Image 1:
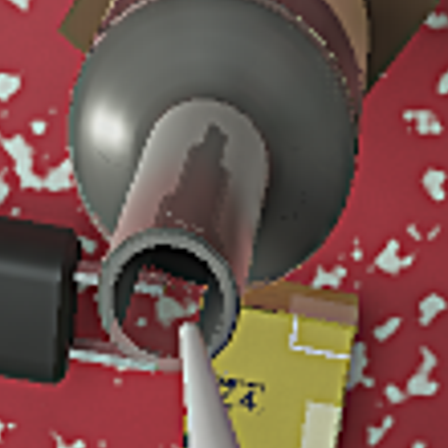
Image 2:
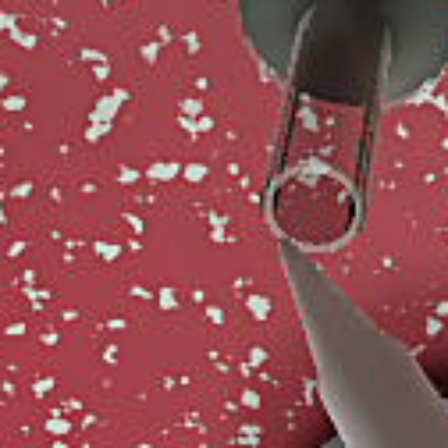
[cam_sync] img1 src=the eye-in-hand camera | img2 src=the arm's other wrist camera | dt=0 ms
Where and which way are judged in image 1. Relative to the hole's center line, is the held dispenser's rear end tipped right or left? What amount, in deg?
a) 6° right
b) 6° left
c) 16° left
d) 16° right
d
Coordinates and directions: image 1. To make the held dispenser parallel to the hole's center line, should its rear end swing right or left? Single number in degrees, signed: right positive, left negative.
-16
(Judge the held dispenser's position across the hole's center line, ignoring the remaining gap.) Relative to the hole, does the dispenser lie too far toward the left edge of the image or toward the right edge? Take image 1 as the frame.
It lies too far toward the right edge.
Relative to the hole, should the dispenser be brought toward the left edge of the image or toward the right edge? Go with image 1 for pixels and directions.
It should be brought toward the left edge.
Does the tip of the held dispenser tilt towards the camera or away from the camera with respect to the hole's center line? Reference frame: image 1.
towards
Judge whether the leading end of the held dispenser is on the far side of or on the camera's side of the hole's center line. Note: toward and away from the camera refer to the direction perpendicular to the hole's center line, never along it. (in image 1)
camera's side
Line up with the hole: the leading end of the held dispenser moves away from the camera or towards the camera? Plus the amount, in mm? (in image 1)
away, 2.4 mm
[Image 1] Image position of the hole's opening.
[167, 302]
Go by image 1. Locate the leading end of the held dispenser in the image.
[189, 331]
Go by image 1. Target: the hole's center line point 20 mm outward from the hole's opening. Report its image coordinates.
[146, 379]
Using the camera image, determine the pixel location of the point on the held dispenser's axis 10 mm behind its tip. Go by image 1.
[206, 407]
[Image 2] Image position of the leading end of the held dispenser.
[284, 243]
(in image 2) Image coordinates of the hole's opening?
[313, 208]
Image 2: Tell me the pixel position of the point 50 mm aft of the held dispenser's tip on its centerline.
[380, 400]
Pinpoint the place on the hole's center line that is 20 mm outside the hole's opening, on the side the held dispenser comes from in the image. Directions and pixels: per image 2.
[296, 300]
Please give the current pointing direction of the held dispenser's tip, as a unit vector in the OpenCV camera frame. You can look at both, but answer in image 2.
[-0.29, -0.38, 0.88]
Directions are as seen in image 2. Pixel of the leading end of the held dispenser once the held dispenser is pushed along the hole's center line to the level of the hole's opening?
[295, 187]
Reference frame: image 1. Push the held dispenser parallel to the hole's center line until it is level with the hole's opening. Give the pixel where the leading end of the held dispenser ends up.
[201, 284]
